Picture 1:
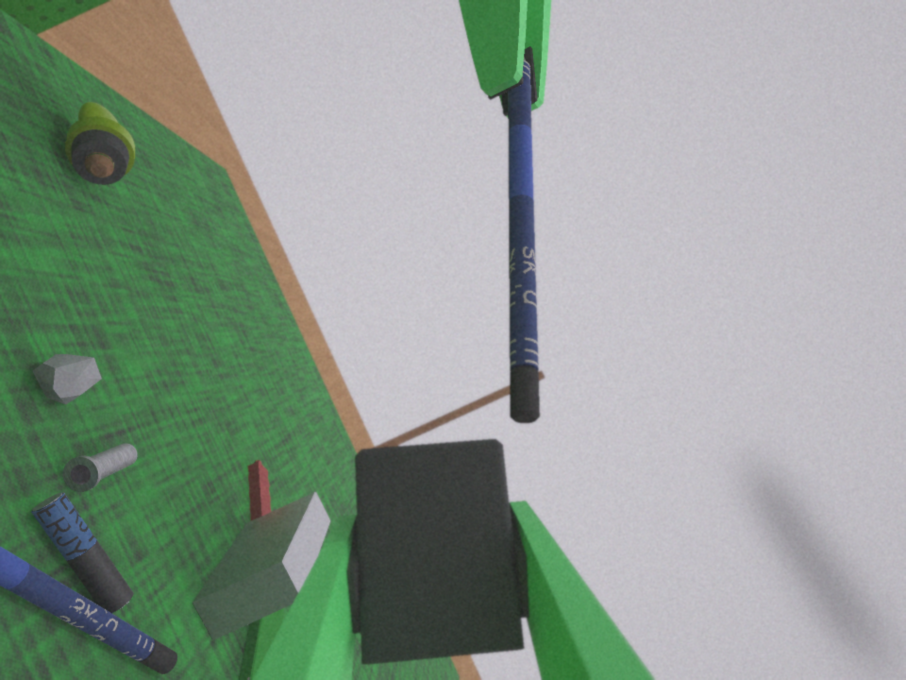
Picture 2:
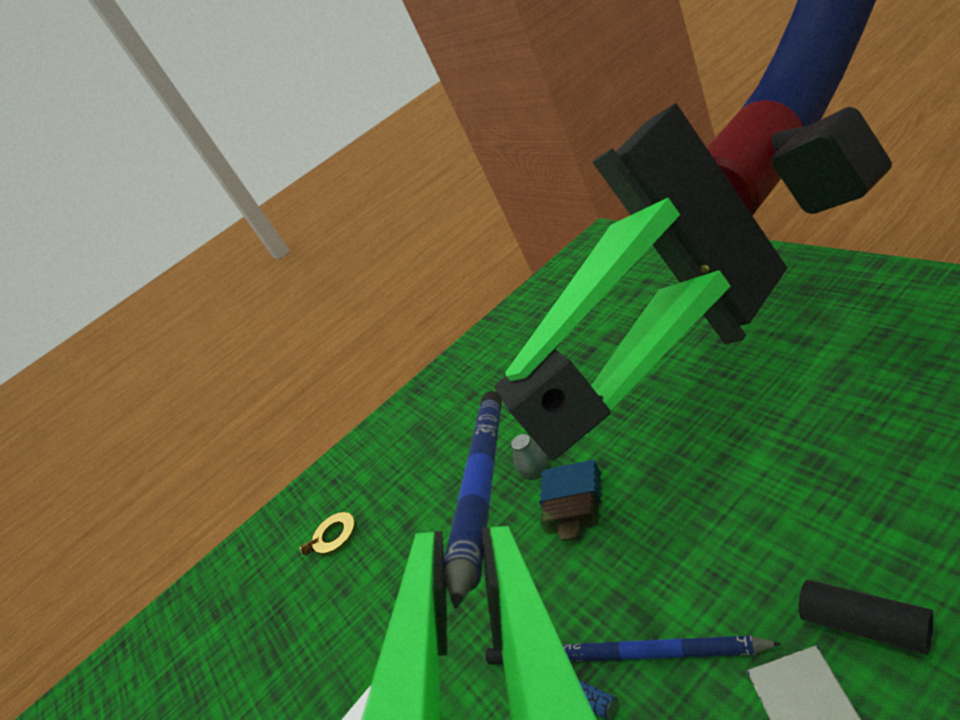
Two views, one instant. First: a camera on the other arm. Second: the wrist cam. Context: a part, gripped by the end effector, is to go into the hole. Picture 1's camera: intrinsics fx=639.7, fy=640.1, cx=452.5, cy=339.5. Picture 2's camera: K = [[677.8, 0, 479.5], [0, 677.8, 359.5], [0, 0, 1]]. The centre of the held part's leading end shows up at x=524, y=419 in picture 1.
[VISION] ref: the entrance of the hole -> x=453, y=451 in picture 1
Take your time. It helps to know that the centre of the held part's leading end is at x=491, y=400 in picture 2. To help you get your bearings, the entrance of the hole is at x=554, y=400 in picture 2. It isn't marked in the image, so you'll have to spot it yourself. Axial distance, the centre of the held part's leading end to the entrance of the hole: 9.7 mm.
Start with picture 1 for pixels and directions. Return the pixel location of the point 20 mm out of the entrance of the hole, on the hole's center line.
x=446, y=369
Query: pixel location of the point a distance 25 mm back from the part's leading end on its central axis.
x=523, y=337
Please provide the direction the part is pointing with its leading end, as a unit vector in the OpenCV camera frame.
[-0.03, 0.89, -0.45]
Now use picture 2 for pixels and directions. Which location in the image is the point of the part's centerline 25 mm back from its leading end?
x=488, y=418
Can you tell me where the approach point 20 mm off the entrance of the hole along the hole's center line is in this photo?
x=566, y=413
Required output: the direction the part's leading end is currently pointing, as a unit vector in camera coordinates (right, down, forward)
[0.06, -0.20, 0.98]
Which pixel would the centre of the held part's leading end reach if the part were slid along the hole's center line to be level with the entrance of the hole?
x=488, y=394
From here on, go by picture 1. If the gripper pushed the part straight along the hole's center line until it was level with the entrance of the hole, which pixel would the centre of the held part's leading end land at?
x=529, y=455
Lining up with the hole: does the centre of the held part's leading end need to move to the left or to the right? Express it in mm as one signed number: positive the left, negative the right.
18.6
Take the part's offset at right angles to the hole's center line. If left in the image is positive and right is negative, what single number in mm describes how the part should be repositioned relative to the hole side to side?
+18.6 mm
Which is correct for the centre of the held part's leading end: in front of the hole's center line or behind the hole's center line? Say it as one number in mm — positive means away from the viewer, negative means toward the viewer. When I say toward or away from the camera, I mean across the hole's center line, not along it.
21.1
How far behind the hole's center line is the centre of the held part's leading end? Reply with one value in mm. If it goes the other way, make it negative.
21.1
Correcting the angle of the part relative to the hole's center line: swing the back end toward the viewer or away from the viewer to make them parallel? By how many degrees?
9.6 degrees toward
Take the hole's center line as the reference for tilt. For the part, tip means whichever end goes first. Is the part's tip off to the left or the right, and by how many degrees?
The left, 5.9°
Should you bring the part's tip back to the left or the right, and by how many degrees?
The right, 5.9°
